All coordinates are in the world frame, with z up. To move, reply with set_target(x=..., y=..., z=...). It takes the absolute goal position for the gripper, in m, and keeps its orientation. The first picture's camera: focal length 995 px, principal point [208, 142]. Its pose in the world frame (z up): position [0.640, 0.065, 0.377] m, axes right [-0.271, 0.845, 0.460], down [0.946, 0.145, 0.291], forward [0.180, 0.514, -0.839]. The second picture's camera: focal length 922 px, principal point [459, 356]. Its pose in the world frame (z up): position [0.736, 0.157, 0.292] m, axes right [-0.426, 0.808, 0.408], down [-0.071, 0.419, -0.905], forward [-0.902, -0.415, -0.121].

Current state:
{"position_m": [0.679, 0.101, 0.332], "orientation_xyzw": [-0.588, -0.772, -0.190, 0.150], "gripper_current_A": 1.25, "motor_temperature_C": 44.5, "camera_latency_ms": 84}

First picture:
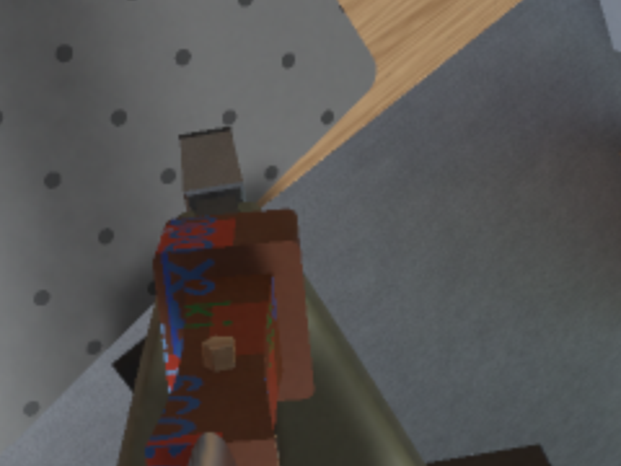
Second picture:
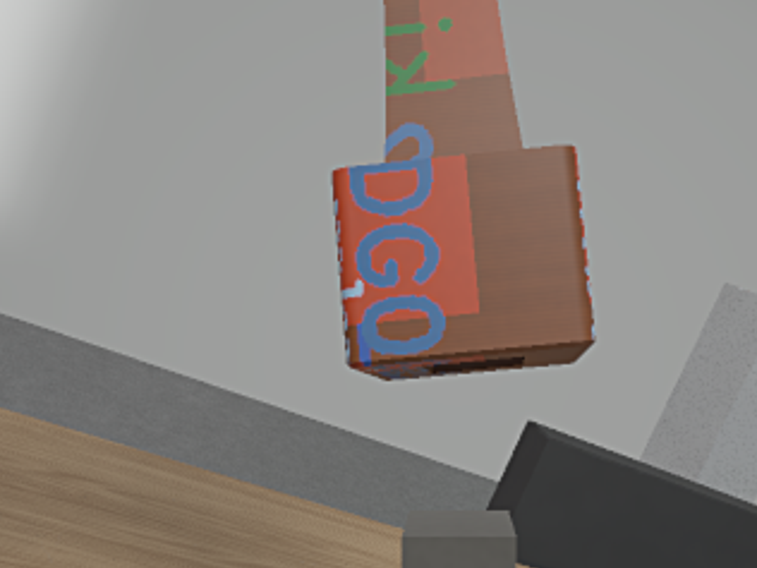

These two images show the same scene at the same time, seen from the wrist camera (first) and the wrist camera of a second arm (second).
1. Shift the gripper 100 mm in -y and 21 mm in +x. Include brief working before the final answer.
Now at [0.679, 0.101, 0.332]
Move by [0.021, -0.100, 0.000]
x: 0.679 + 0.021 = 0.700
y: 0.101 - 0.100 = 0.001
z: 0.332 + 0.000 = 0.332
So: set_target(x=0.700, y=0.001, z=0.332)
